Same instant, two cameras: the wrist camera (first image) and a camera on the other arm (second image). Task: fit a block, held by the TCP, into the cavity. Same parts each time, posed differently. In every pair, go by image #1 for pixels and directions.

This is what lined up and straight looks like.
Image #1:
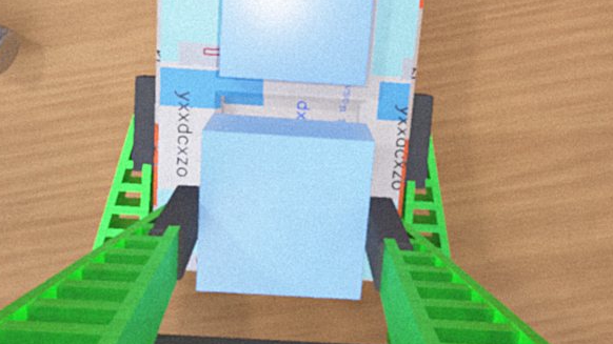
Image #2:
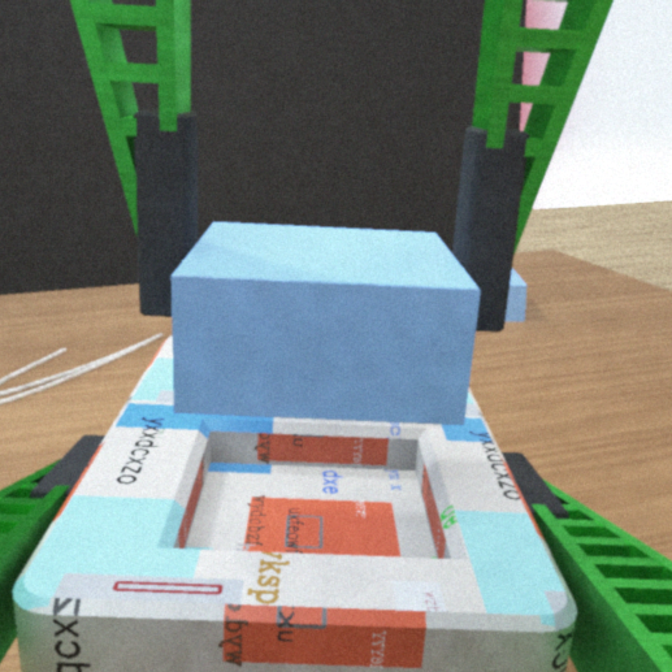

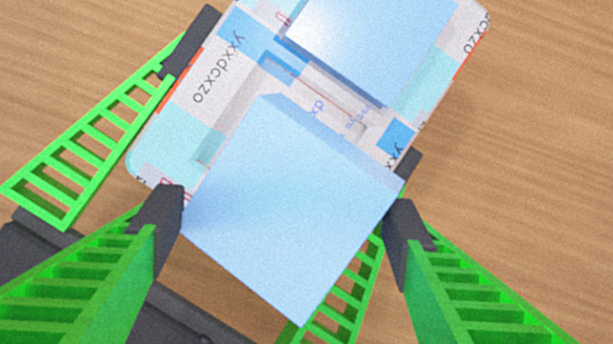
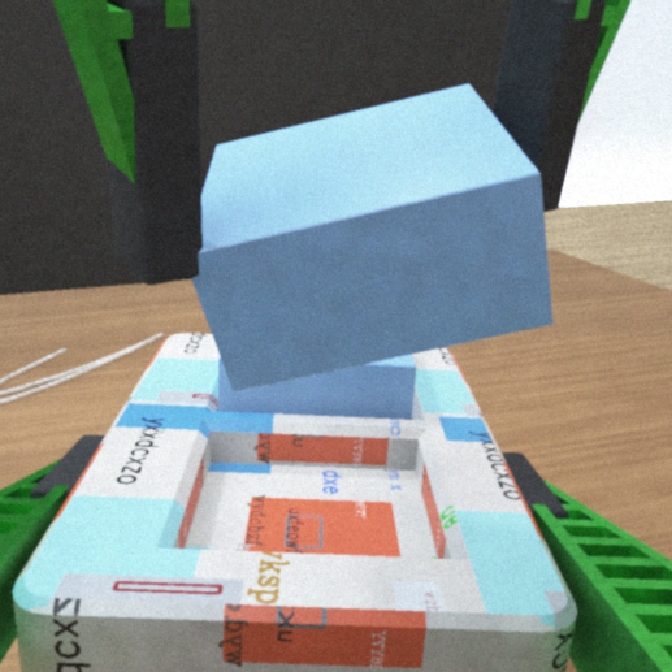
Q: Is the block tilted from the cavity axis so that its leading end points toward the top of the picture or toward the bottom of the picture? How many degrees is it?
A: Up, 2°
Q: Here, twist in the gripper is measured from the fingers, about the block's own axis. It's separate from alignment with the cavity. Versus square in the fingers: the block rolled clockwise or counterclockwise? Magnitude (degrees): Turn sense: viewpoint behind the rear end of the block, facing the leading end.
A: Clockwise, 30°
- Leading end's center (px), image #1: [300, 196]

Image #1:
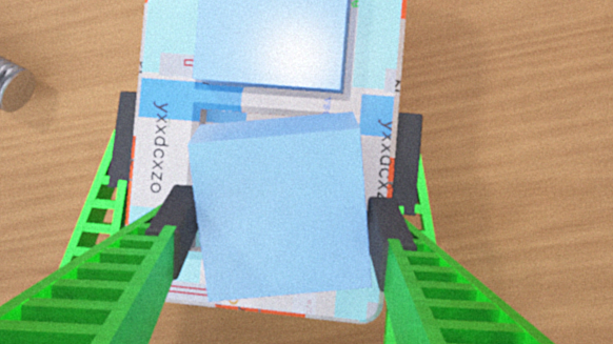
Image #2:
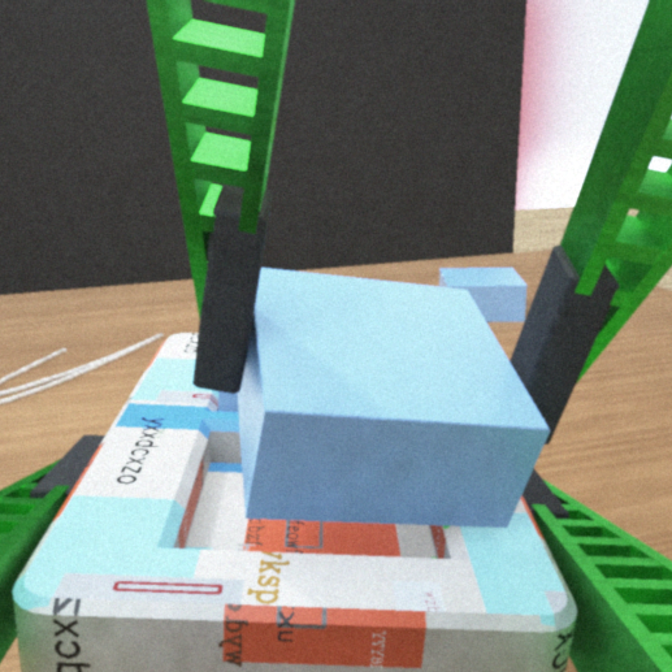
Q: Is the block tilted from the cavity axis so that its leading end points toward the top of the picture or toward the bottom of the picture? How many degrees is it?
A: Up, 14°
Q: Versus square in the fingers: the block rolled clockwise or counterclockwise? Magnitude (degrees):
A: Counterclockwise, 9°
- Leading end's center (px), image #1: [284, 190]

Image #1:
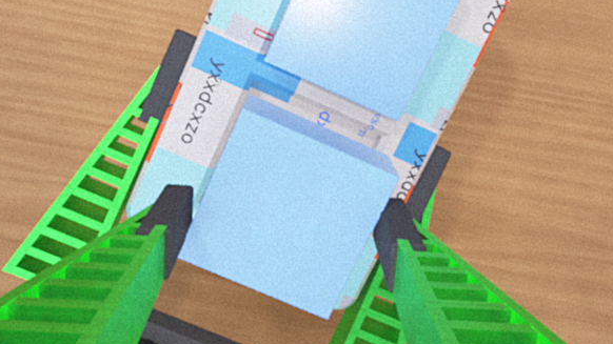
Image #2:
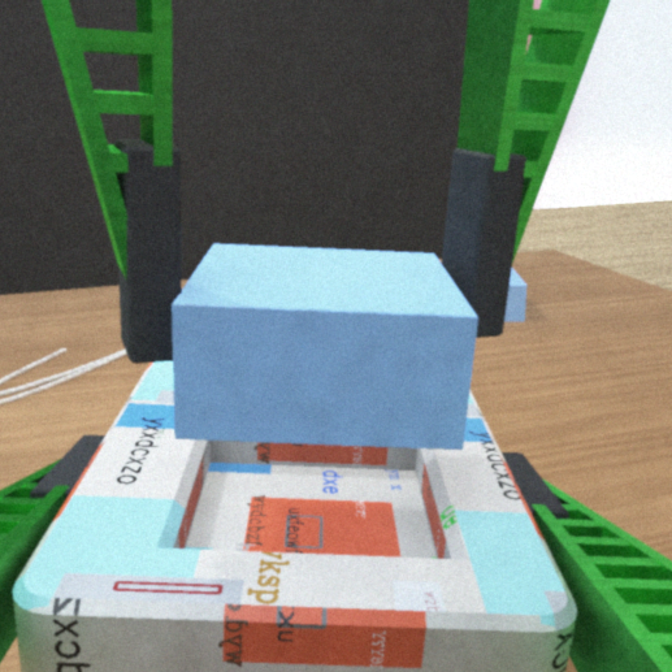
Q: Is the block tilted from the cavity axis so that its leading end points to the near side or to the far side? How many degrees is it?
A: 0°
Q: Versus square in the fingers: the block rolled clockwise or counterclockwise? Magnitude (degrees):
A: Clockwise, 21°
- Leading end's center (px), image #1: [288, 191]
